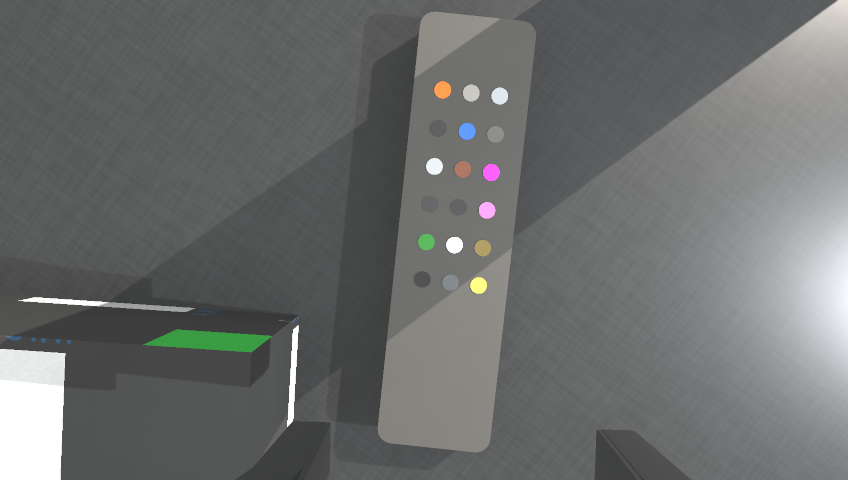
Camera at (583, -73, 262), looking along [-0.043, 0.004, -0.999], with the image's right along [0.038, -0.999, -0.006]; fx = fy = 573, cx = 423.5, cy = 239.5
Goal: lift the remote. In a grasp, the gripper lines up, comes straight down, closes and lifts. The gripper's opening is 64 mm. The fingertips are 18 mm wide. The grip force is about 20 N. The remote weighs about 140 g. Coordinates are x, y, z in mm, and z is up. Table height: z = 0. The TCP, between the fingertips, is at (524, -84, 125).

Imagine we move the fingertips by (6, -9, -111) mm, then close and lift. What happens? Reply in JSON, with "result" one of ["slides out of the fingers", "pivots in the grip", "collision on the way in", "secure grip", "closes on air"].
{"result": "collision on the way in"}
